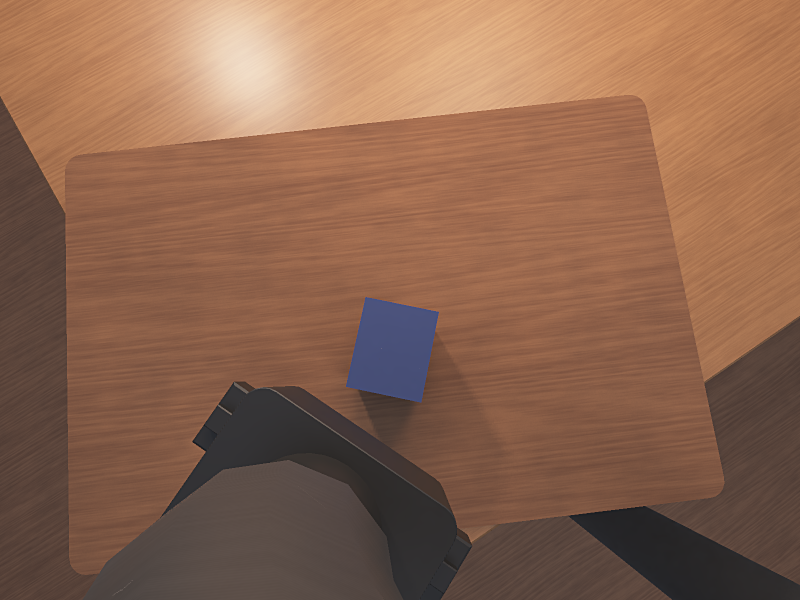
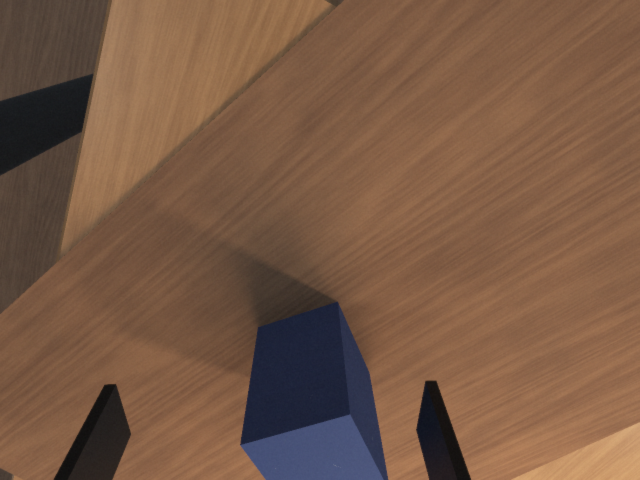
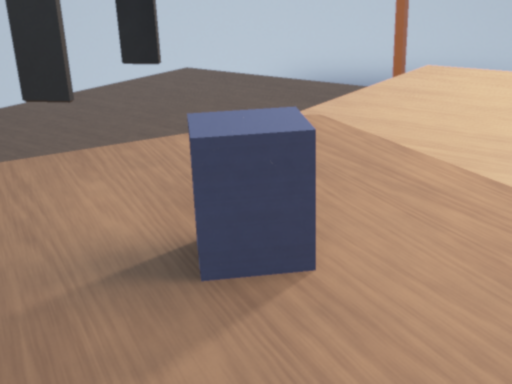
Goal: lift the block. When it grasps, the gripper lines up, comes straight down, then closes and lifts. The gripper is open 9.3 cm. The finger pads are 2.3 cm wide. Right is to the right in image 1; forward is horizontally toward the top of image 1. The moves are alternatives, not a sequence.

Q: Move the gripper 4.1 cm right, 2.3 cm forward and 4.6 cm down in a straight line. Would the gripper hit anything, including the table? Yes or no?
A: Yes

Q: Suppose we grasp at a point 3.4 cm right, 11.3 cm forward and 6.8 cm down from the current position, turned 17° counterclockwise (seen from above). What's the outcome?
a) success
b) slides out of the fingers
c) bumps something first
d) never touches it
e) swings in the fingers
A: d

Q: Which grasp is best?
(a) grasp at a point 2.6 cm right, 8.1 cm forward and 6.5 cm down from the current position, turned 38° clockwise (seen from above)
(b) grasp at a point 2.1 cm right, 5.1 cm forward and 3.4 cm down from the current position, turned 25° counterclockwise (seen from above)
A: (b)

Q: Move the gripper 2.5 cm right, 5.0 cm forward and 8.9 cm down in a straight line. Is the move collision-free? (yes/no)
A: yes

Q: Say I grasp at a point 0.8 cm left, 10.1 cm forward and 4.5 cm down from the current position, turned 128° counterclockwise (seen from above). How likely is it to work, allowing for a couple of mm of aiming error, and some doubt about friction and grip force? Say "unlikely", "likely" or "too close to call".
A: unlikely

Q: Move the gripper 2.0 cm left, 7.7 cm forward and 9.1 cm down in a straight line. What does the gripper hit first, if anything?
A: The block

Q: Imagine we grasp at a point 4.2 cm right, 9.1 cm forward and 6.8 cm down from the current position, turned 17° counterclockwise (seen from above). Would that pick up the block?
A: Yes

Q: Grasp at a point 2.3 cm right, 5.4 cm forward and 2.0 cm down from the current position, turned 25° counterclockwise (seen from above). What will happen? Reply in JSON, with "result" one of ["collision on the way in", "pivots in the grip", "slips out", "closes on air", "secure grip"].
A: {"result": "closes on air"}

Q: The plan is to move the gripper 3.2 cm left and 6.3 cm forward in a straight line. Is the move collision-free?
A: Yes

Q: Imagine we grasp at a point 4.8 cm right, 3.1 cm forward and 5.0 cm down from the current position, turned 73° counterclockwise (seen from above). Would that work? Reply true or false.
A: false

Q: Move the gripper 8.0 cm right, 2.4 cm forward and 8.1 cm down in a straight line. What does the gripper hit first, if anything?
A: The block

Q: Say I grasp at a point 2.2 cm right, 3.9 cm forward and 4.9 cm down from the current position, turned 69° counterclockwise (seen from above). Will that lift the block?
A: No.

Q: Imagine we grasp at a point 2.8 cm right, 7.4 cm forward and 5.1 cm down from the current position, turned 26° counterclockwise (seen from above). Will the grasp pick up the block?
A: Yes.

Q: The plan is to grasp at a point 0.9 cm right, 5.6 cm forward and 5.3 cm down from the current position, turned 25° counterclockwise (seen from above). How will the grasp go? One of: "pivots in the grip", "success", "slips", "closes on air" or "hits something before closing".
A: success

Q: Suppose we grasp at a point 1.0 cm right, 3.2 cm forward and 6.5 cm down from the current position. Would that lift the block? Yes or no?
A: No

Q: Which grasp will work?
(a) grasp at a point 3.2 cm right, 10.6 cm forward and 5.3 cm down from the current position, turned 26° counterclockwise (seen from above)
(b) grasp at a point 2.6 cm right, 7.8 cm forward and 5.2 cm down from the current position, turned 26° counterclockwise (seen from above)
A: (b)
